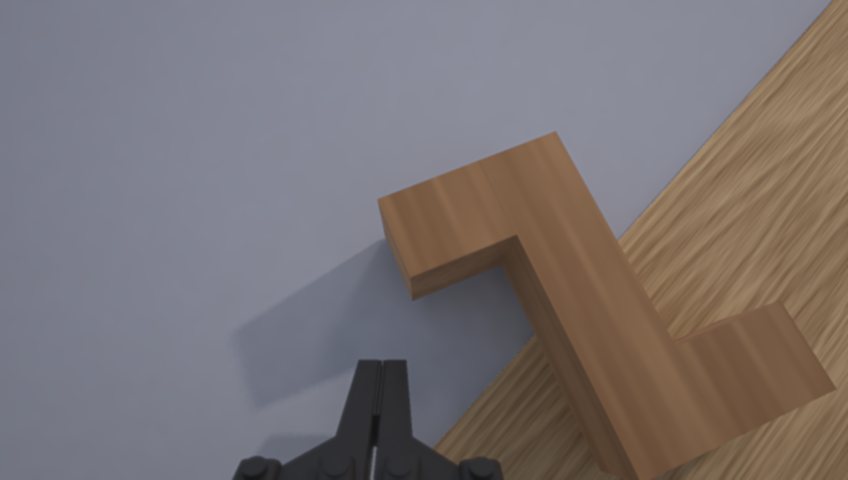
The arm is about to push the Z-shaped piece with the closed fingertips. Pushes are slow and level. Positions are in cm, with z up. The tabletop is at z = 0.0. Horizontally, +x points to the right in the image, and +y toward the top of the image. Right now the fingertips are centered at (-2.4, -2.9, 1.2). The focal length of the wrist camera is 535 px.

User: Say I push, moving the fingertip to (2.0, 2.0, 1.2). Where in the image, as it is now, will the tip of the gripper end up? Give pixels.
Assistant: (545, 191)

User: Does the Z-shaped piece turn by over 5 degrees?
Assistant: Yes.
